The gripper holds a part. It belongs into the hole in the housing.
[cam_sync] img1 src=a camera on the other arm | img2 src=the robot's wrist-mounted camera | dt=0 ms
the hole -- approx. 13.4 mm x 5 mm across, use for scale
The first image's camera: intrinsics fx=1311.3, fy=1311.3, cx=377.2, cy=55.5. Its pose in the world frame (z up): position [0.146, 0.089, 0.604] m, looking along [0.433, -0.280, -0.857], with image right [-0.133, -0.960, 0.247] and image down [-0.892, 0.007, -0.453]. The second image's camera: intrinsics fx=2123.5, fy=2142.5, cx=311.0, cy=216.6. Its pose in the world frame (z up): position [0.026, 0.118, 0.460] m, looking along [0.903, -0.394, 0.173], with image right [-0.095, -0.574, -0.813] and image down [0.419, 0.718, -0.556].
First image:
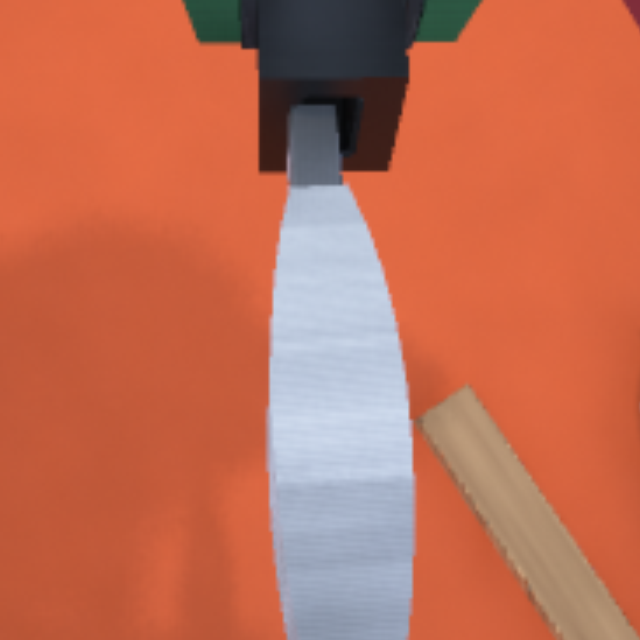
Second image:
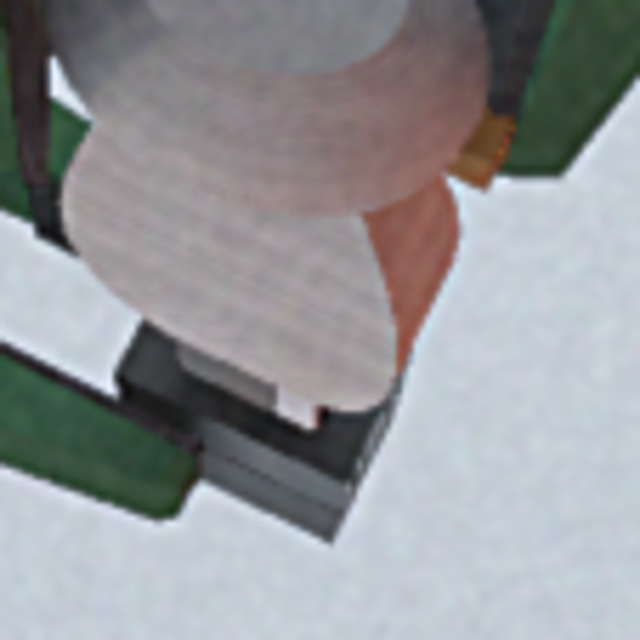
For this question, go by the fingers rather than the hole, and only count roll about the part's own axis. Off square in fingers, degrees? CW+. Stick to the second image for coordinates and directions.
+27°
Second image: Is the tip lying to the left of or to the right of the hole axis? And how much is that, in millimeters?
0.5 mm left
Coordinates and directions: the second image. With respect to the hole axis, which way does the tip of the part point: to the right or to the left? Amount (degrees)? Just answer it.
1° right
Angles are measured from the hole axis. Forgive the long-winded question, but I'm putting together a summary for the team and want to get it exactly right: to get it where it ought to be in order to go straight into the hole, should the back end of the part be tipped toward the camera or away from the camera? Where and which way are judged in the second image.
Toward
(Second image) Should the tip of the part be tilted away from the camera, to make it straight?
Yes
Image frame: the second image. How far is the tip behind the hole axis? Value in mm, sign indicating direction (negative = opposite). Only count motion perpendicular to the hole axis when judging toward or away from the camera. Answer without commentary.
-1.8
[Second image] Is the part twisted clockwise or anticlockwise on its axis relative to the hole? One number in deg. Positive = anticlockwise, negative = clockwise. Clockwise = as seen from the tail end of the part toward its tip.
0
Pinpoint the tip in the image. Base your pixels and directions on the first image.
(310, 133)
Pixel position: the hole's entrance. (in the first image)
(329, 128)
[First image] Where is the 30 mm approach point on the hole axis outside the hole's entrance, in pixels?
(340, 439)
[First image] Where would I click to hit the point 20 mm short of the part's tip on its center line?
(324, 330)
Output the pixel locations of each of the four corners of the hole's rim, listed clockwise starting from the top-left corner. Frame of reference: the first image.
(305, 99), (358, 98), (350, 154), (301, 155)
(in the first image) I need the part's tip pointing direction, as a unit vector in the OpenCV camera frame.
[-0.09, -0.87, 0.48]
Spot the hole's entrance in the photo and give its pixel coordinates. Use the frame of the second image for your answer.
(264, 358)
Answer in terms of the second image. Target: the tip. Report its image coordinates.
(257, 377)
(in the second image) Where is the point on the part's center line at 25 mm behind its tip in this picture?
(260, 265)
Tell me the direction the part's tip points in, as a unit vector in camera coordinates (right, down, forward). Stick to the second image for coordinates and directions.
[-0.03, 0.40, 0.92]
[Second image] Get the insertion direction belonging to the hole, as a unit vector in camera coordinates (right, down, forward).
[-0.04, 0.36, 0.93]
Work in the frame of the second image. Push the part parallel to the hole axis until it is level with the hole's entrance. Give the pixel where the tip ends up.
(257, 378)
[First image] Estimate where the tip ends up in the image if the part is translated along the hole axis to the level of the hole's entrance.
(310, 129)
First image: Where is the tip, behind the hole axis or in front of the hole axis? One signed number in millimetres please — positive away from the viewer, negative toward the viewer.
0.2
